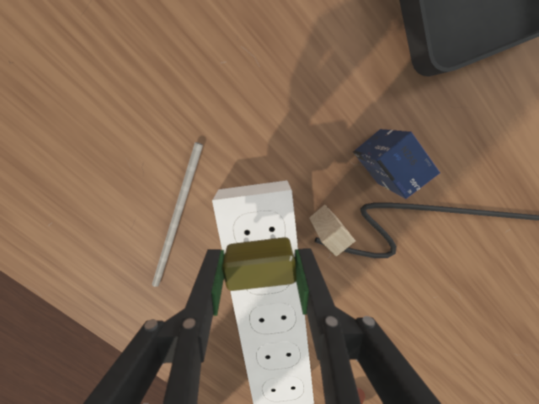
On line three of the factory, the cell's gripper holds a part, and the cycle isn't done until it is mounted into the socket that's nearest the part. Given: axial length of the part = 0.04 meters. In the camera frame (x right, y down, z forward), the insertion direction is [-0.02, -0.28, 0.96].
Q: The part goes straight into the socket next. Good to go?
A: Not yet. Tilt the part's tail end 5° towards the camera, pivoting on its tip. Then push it straight in.

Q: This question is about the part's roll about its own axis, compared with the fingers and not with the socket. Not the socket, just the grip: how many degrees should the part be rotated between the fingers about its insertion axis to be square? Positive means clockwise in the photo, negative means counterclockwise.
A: 8°

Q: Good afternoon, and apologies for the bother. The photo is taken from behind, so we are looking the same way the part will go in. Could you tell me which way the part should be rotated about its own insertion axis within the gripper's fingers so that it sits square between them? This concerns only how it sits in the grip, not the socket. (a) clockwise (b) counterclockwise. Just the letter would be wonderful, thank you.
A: a

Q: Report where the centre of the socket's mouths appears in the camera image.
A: (259, 230)

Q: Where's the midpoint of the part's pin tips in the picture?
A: (259, 238)

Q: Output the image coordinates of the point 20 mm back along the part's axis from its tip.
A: (259, 254)

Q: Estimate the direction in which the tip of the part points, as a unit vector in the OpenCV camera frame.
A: [-0.02, -0.36, 0.93]

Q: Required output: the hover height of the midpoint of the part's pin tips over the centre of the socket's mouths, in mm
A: 11.5

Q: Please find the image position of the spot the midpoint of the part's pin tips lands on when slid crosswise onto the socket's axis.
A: (259, 237)

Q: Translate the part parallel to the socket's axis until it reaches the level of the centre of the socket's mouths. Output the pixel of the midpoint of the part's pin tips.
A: (259, 231)
